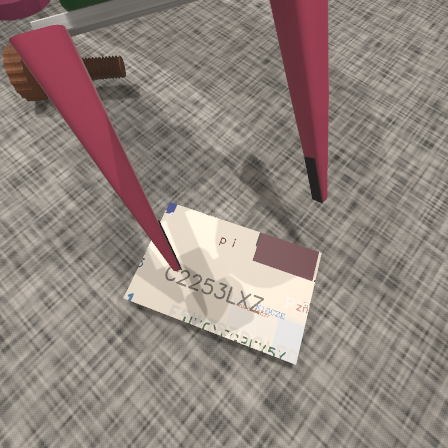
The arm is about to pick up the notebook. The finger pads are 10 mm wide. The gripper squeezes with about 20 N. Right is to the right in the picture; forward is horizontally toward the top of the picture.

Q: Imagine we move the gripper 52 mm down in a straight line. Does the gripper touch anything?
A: Yes
